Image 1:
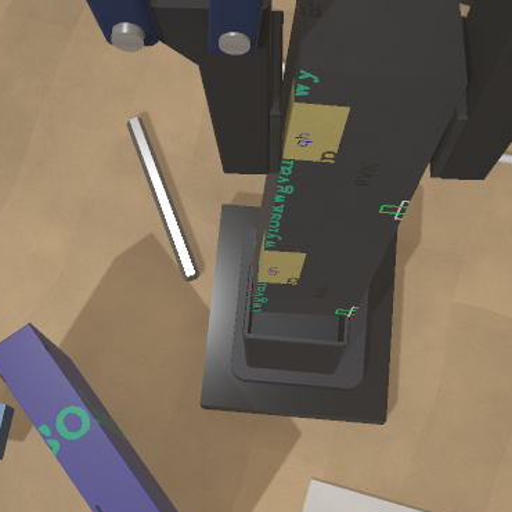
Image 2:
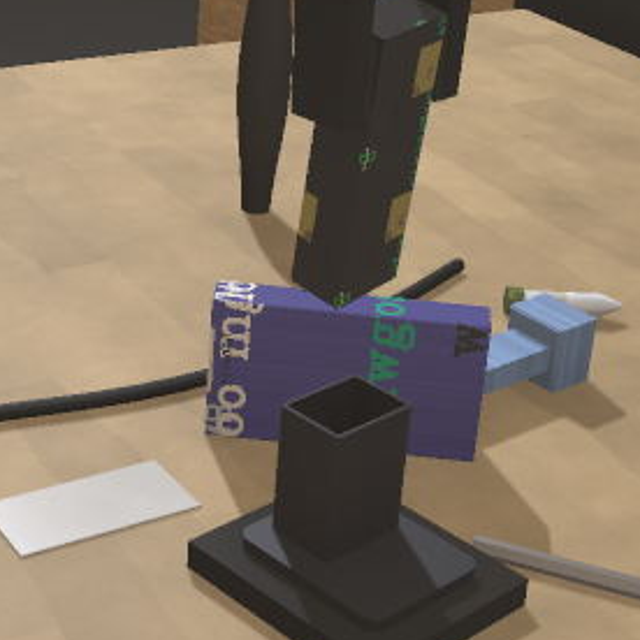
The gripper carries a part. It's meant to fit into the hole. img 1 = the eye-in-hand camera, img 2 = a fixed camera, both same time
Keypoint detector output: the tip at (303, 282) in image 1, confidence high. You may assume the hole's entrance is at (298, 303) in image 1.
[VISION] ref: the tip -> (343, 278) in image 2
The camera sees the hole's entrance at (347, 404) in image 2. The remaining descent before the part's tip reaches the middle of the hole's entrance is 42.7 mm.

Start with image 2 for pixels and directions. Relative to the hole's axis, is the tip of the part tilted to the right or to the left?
Left
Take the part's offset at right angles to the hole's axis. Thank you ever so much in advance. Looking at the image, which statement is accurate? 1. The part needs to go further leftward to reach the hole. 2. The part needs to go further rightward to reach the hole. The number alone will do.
2
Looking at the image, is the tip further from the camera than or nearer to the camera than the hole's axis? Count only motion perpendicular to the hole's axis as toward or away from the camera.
Further
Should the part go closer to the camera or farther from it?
Closer
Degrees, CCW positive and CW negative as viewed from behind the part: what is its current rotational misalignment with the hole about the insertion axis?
4°
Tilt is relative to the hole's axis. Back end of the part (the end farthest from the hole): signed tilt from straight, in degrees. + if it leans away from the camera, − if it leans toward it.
-10°
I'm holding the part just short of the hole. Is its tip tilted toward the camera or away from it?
Away from the camera.
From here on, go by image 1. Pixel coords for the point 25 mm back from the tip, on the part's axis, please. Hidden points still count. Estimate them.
(317, 236)
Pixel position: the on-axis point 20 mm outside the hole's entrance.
(300, 285)
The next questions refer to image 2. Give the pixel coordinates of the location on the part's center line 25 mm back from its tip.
(355, 212)
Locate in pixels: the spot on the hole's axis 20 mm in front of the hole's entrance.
(352, 350)
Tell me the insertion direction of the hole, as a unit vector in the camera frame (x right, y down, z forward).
[-0.07, 0.91, 0.41]
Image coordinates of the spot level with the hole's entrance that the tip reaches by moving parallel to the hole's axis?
(332, 397)
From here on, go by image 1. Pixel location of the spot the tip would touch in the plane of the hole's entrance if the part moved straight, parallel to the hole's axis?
(297, 322)
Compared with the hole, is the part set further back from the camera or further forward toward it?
Further forward
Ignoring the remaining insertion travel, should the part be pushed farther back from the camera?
Yes.
